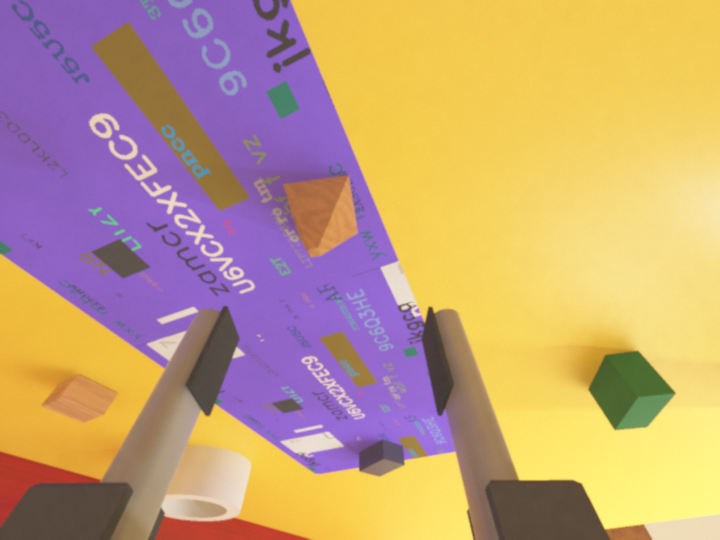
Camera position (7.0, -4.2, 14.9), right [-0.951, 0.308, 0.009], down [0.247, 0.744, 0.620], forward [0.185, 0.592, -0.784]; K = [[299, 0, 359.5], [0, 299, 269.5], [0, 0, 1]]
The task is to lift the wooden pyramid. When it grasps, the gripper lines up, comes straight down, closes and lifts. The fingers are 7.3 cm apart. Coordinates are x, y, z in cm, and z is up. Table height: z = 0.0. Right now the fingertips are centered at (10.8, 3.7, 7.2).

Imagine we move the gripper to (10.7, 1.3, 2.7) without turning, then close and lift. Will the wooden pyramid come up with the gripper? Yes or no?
Yes

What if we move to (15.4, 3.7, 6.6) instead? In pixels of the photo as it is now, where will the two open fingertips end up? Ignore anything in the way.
(143, 335) and (315, 335)

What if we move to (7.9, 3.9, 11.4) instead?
(283, 427) and (562, 426)

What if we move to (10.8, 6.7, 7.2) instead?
(271, 365) and (436, 365)
